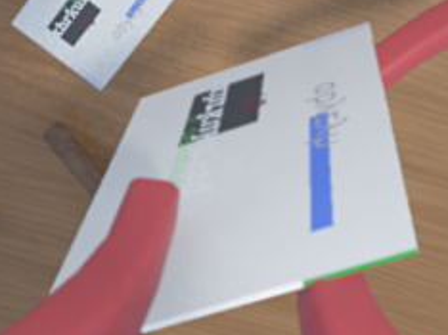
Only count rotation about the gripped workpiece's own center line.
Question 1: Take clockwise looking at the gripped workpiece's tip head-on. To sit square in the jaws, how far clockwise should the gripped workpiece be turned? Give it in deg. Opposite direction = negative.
-27.7
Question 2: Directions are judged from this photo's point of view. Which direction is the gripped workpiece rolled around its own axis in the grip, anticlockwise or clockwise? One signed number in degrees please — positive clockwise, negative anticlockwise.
-27.7
